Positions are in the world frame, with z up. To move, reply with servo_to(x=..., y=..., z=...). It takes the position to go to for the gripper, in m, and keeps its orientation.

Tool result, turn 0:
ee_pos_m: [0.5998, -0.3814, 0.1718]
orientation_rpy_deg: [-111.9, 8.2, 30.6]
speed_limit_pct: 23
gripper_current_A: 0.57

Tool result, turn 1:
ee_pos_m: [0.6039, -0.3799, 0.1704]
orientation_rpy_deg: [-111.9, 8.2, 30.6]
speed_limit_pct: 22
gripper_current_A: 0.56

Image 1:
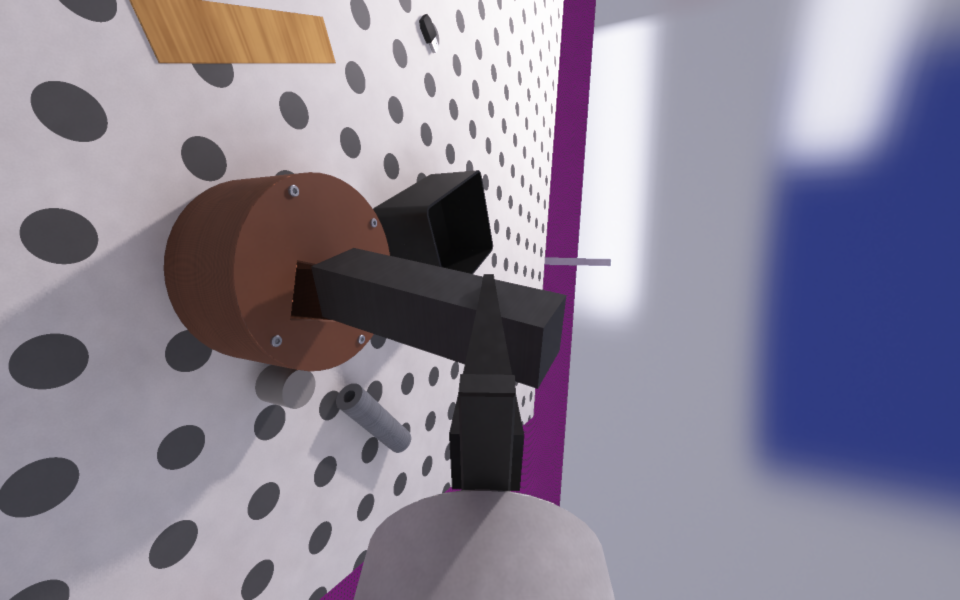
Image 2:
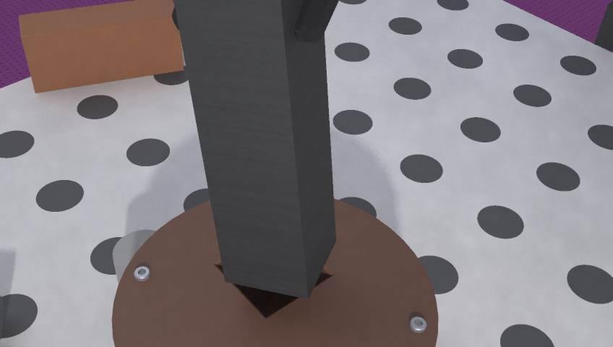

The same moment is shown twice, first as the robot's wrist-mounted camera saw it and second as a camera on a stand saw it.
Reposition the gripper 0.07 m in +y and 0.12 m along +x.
servo_to(x=0.7239, y=-0.3099, z=0.1704)
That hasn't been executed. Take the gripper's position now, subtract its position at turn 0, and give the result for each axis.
[0.0041, 0.0015, -0.0014]
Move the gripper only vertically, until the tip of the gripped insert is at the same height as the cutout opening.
servo_to(x=0.6039, y=-0.3799, z=0.1567)
